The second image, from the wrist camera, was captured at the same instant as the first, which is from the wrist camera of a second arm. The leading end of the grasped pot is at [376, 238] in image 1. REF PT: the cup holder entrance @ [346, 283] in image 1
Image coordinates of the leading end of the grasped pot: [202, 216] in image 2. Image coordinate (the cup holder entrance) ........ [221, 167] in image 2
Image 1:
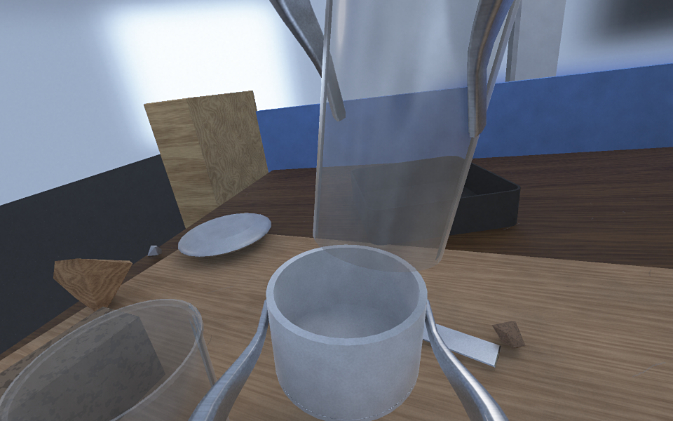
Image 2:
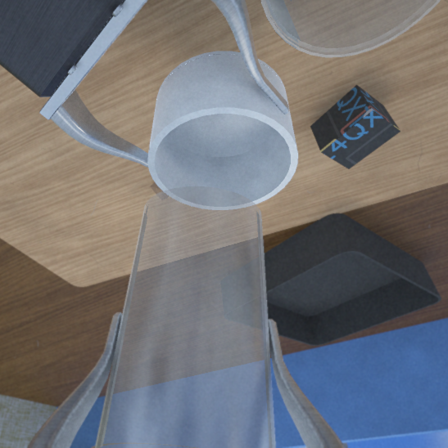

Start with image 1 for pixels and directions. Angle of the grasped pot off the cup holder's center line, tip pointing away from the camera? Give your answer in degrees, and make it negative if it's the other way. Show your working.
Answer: If it were straight, the grasped pot would be seen about 62° from end-on
It's seen about 67° from end-on
Its back end leans 67 - 62 = 5° further from the camera, so its tip points nearer to the camera
Answer: -5
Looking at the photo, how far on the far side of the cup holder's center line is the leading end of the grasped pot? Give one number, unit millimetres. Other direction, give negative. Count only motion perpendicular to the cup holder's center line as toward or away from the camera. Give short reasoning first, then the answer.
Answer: Image 1: tip at [376, 238], cup holder at [346, 283]
Image 2: tip at [202, 216], cup holder at [221, 167]
Let g be the gap along the axis, d the offset away from image 1's camera, and s the offset to the right in image 1
s ≈ 12.9 mm
In image 1 it looks 18.1 mm out along the axis: 0.81 g + 0.59 d - 0.03 s = 18.1
In image 2 it looks -9.1 mm across the axis (right is positive): 0.63 d - 0.78 s = -9.1
Solving: g = 21.7 mm, d = 1.5 mm
Answer: +1.5
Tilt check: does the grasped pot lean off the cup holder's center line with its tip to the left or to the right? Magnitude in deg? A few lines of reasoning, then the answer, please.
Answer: Tip at [376, 238]
50 mm back along its center line: [398, 113]
If it were straight, that would be at [381, 113]
The difference has a component of 18.3 px to the right
At about 2.82 px/mm, that's 18.3 / 2.82 = 6.5 mm
Its back end leans asin(6.5 / 50) = 7° that way, so its tip points to the left
Answer: left, 7°
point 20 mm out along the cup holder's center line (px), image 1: [345, 243]
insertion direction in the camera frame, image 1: [0.02, 0.92, 0.39]
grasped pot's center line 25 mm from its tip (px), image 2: [198, 269]
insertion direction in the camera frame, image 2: [0.05, -0.80, 0.60]
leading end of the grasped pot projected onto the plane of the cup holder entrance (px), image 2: [203, 180]
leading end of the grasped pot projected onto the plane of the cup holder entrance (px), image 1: [375, 282]
